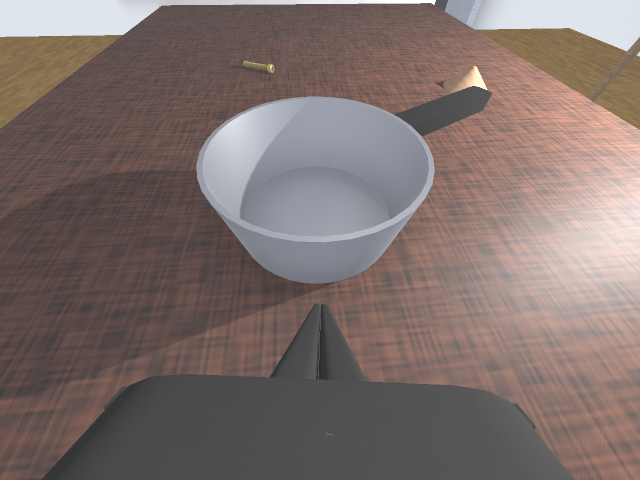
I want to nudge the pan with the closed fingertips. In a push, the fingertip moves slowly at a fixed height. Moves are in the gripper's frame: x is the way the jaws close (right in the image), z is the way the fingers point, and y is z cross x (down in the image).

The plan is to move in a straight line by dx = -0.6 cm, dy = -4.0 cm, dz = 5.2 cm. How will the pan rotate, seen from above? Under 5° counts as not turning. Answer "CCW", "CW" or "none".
none
